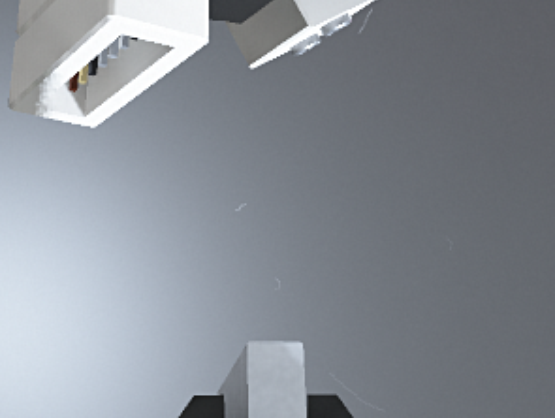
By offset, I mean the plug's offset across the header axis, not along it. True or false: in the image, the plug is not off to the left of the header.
True
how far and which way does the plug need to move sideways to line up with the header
16 mm left
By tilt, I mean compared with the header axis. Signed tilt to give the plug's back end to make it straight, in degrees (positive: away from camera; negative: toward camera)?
+2.6°
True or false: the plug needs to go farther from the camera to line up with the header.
False
